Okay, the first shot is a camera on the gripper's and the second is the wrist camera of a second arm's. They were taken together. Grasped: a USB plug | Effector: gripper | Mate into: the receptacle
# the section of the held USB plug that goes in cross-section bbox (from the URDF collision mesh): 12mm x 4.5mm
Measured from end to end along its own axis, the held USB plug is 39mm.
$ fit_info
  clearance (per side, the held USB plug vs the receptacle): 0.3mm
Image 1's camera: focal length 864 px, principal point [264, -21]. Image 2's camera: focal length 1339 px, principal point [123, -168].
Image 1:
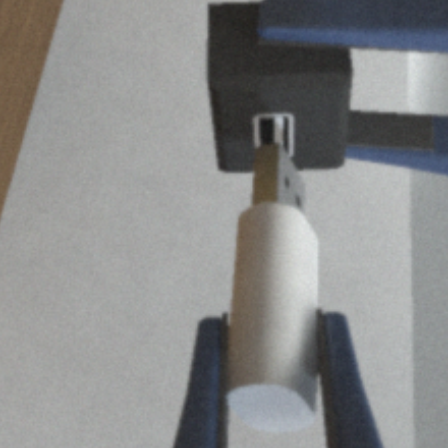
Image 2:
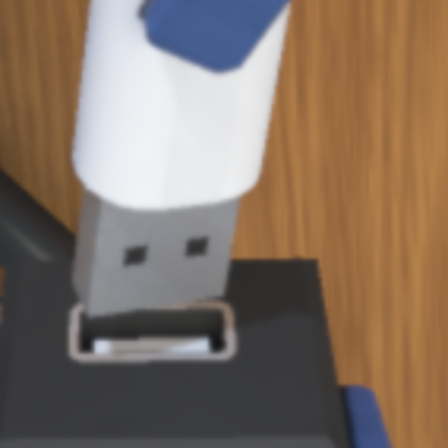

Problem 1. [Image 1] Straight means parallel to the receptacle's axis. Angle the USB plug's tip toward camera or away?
toward
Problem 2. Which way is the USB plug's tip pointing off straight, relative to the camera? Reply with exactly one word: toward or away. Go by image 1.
away
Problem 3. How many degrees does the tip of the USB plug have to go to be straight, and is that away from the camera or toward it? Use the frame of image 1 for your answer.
8°, toward the camera
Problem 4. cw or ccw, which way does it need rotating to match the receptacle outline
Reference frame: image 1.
cw
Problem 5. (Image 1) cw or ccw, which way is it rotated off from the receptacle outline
ccw
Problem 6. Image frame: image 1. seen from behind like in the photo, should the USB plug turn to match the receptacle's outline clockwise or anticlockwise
clockwise
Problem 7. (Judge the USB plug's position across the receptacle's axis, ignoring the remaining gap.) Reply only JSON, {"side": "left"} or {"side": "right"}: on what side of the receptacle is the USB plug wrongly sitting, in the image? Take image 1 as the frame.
{"side": "right"}
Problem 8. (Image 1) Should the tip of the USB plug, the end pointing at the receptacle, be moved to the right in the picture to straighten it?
No
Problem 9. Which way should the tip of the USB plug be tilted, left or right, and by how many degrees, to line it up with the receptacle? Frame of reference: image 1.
Left, 4 degrees
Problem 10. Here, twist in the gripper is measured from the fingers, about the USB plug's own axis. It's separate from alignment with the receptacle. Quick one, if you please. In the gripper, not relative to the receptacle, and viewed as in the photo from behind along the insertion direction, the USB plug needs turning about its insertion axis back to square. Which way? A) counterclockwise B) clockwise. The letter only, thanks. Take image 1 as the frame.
B
